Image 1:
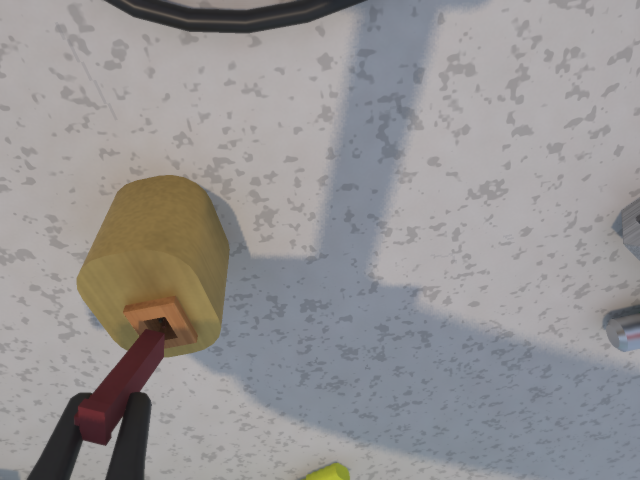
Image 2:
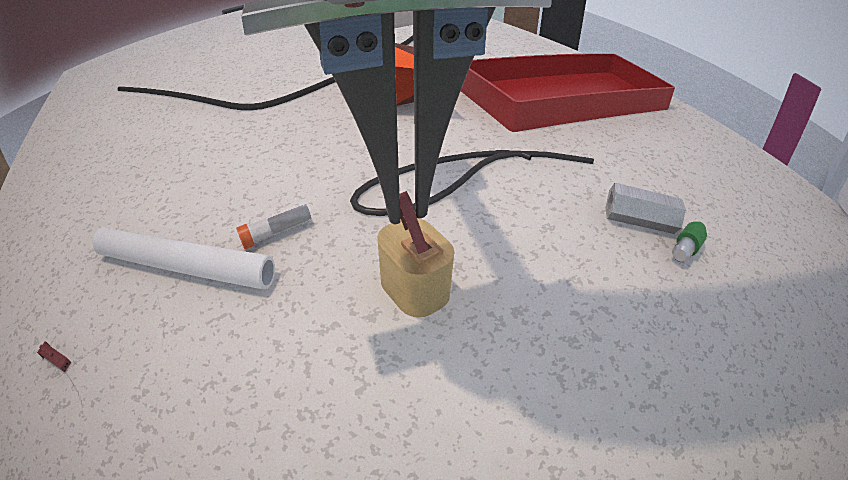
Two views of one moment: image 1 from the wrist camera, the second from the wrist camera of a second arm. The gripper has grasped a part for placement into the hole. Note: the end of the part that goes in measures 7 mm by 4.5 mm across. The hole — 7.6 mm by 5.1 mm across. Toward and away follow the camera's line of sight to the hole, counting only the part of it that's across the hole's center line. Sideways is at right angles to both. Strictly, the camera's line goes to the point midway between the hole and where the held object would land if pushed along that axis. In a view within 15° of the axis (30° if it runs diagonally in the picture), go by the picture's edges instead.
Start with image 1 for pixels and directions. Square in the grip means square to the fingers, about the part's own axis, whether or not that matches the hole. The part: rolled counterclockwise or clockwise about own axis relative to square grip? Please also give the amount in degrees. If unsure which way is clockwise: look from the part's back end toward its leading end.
Clockwise, 6°
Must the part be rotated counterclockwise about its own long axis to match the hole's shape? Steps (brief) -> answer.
Across its leading end, its midline runs from [146, 340] to [164, 344]
Matched to the hole, that would run from [146, 343] to [164, 341]
So it's rolled about 20° clockwise
=> Yes
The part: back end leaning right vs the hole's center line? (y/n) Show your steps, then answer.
Leading end at [155, 342]
20 mm back along its center line: [107, 405]
If it were straight, that would be at [135, 423]
The difference has a component of 31.3 px left
At about 5.42 px/mm, that's 31.3 / 5.42 = 5.8 mm
Its back end leans asin(5.8 / 20) = 17° that way, so its leading end points right
=> No
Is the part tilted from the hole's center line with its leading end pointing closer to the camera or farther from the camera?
Farther
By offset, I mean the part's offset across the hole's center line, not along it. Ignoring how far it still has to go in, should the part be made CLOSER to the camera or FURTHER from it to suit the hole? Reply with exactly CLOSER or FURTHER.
CLOSER
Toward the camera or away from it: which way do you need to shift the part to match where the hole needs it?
Toward
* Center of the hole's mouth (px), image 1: [160, 329]
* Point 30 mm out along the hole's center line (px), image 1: [129, 459]
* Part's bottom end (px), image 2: [421, 248]
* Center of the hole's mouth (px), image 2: [422, 244]
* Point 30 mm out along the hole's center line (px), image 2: [423, 187]
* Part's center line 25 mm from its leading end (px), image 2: [402, 198]
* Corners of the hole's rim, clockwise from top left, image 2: [411, 242], [421, 237], [432, 247], [422, 252]
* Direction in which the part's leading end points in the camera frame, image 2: [0.28, 0.78, 0.56]
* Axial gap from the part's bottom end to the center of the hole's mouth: 1.3 mm
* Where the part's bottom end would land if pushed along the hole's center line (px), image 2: [421, 250]
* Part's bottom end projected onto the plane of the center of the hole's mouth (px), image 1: [156, 338]
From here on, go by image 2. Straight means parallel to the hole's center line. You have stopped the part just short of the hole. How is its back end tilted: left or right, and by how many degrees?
Left, 18°
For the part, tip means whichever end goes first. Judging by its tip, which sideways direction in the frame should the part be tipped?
Left
